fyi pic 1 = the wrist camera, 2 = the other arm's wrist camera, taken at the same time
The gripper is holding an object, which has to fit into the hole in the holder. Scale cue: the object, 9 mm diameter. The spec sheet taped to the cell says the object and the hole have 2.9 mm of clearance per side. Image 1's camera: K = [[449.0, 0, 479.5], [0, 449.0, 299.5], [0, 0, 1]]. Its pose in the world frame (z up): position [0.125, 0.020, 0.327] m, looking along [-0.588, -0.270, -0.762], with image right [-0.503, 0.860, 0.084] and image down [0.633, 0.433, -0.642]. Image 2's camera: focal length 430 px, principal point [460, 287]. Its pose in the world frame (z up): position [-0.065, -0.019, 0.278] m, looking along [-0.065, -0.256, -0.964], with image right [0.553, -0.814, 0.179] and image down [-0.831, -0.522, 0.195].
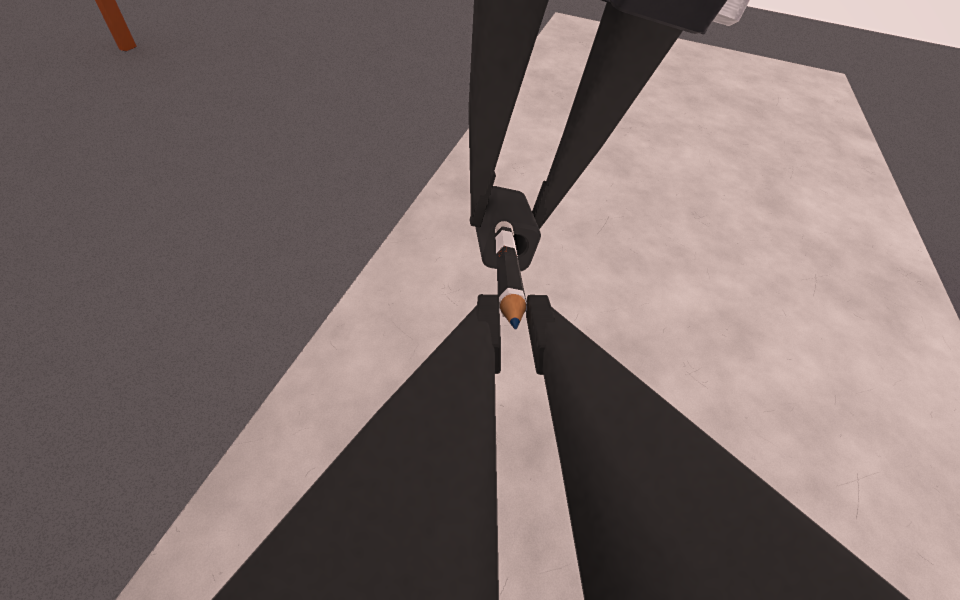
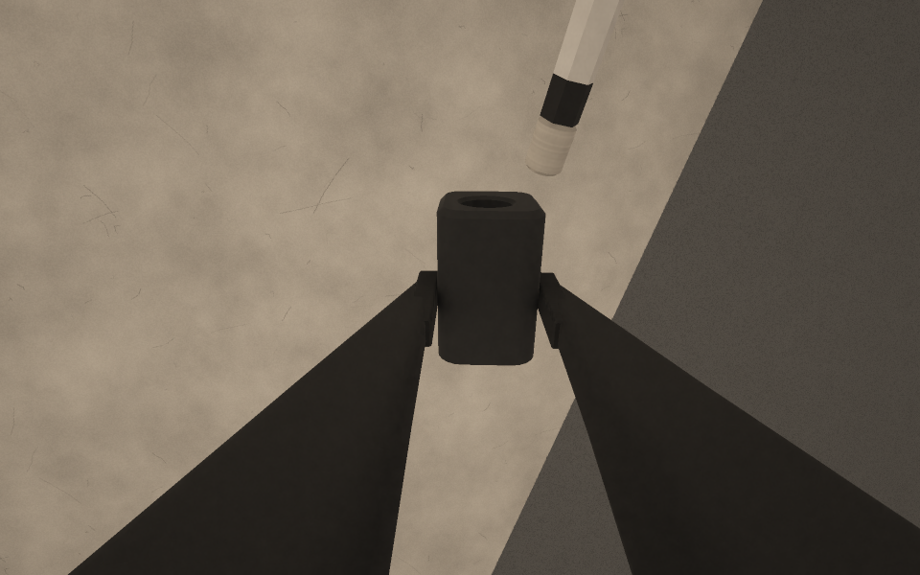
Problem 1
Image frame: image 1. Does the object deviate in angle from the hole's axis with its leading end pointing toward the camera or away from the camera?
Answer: away
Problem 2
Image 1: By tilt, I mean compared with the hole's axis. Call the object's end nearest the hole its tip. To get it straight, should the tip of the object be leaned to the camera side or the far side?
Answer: Lean it 19° to the camera side.
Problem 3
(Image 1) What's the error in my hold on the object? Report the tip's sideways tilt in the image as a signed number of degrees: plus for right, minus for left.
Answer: 2°
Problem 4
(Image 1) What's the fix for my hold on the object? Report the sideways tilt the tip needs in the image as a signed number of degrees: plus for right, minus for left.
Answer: -2°
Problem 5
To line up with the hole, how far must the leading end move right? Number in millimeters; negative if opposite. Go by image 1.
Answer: 2.6
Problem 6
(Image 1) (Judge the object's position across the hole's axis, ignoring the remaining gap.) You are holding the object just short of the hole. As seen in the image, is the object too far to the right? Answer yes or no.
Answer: No
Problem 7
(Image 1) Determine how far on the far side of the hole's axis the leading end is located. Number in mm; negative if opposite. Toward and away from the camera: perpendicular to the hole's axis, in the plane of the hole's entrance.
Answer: -19.0
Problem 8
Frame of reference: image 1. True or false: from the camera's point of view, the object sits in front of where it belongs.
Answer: True
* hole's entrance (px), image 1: [514, 246]
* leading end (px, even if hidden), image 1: [503, 229]
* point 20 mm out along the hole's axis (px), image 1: [520, 267]
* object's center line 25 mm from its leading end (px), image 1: [505, 241]
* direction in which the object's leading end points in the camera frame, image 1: [0.02, -0.36, 0.93]
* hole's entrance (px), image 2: [486, 201]
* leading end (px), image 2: [541, 169]
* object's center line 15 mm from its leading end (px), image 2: [564, 105]
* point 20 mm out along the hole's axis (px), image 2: [489, 125]
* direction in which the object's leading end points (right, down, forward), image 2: [-0.21, 0.77, 0.61]
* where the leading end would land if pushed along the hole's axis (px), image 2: [538, 214]
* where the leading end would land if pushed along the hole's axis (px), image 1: [500, 219]
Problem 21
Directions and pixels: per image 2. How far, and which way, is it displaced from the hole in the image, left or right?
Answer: 13.7 mm right
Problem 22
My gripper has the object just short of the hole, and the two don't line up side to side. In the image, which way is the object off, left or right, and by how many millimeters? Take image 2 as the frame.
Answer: Right, 13.7 mm
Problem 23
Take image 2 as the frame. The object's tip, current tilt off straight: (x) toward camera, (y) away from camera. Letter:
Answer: y
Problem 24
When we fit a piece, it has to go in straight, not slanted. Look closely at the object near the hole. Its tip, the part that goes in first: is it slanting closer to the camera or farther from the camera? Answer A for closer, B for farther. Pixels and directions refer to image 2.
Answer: B
